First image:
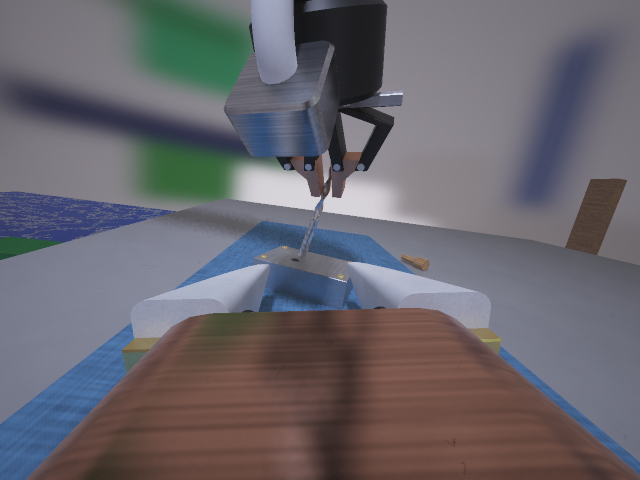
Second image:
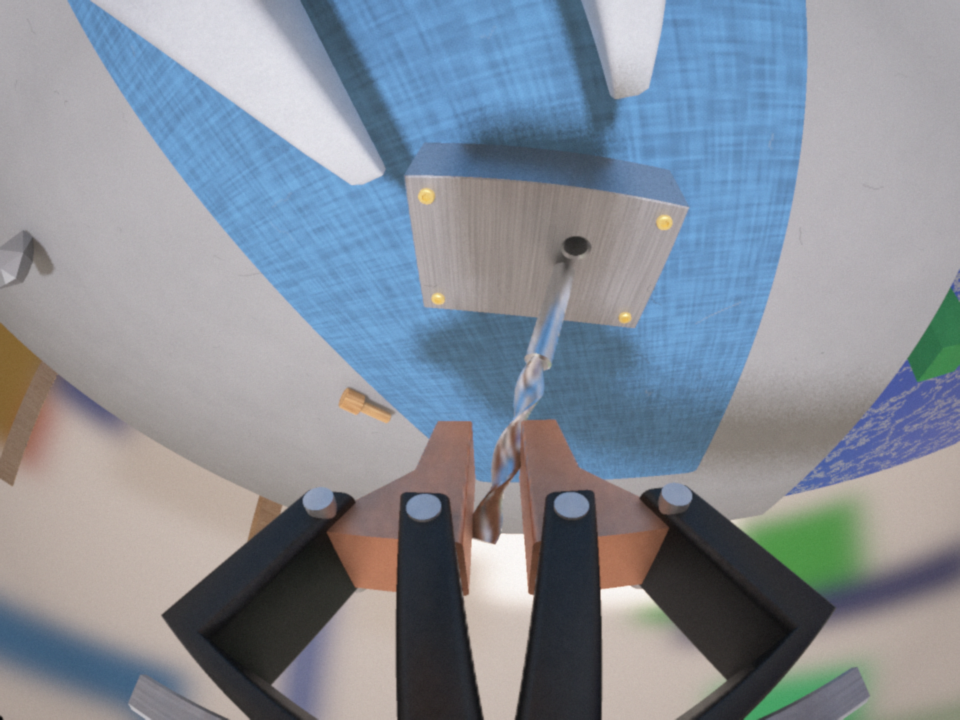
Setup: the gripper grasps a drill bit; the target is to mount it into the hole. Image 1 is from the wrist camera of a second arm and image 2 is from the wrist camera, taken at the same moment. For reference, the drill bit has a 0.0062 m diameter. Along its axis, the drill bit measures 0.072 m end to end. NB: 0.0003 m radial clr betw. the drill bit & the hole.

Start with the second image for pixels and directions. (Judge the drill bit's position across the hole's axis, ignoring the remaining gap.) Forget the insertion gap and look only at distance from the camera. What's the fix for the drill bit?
Move it toward the camera.

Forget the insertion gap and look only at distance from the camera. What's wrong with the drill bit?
Too far from the camera.

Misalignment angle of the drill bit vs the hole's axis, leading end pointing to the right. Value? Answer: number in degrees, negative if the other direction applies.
12

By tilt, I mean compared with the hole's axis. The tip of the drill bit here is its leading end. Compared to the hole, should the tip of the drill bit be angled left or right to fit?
Left.
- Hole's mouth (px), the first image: [295, 259]
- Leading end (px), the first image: [301, 256]
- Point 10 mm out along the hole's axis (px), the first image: [297, 247]
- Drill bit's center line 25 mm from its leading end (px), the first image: [312, 227]
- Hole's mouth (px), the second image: [576, 248]
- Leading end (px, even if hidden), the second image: [564, 269]
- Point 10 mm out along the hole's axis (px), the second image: [578, 273]
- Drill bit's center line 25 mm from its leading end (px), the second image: [544, 338]
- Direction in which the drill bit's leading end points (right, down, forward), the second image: [0.30, -0.78, 0.55]
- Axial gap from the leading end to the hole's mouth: 1.7 mm
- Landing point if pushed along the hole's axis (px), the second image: [564, 265]
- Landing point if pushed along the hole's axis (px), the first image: [301, 258]

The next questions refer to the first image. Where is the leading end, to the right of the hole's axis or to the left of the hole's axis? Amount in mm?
Right, 4.3 mm

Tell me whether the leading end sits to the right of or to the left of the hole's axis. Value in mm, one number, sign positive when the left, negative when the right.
-4.3
